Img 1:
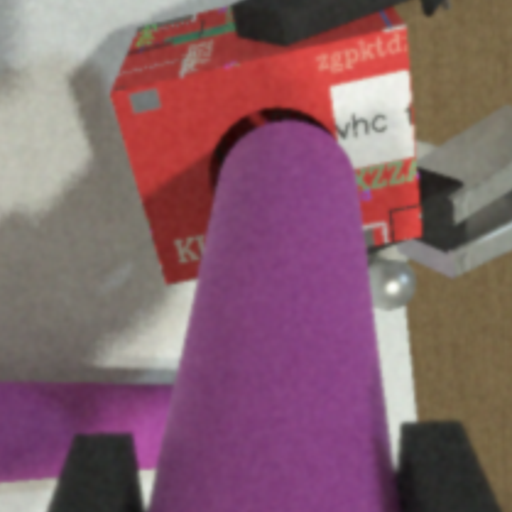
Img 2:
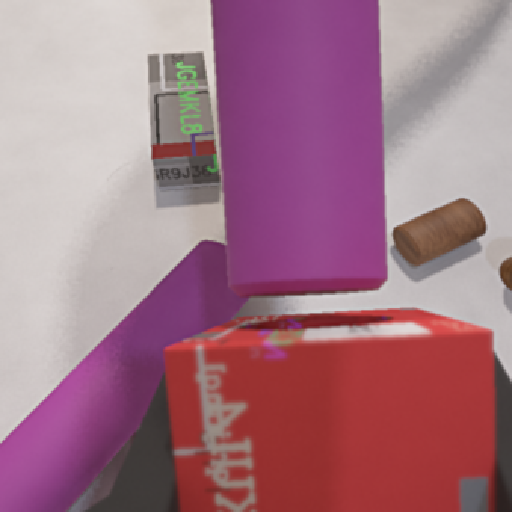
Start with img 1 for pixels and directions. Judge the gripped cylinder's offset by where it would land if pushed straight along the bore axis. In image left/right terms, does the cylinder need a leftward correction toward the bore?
Yes
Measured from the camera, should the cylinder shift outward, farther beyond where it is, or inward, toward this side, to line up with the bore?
Inward
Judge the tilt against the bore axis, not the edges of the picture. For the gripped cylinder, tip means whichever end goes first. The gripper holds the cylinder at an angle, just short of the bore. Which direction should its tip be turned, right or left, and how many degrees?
Left, 3 degrees
